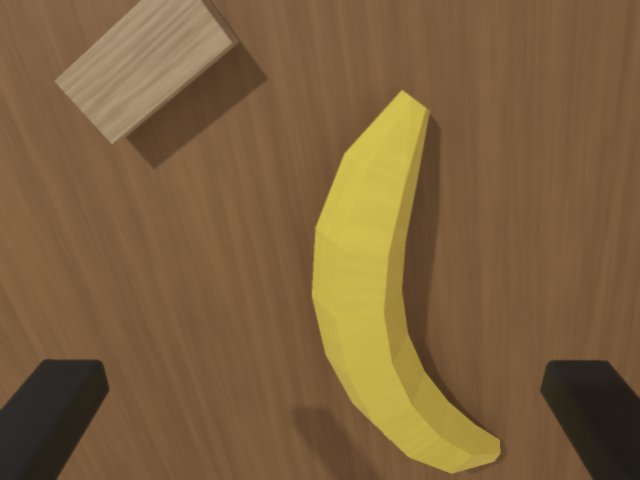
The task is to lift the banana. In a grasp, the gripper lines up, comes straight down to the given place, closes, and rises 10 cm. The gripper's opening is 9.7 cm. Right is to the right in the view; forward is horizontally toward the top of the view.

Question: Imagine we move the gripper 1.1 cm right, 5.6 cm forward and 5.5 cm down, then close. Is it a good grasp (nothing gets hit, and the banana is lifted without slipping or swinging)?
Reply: No.

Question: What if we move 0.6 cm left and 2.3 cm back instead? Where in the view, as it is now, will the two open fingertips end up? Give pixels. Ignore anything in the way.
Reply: (101, 446) and (496, 447)

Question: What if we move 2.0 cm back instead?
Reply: (124, 436) and (524, 438)
